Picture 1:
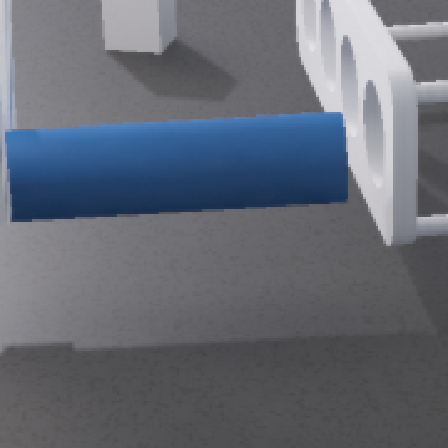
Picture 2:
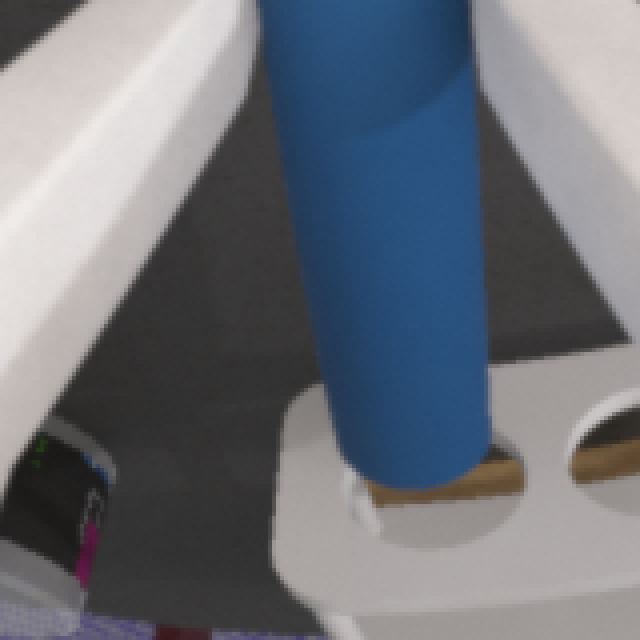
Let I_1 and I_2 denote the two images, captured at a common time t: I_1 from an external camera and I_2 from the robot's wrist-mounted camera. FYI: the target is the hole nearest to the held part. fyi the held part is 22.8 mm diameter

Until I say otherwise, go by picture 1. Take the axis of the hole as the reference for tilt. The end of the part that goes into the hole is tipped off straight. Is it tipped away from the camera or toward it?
toward

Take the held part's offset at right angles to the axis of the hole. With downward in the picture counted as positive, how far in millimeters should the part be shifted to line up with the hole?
-5.3 mm
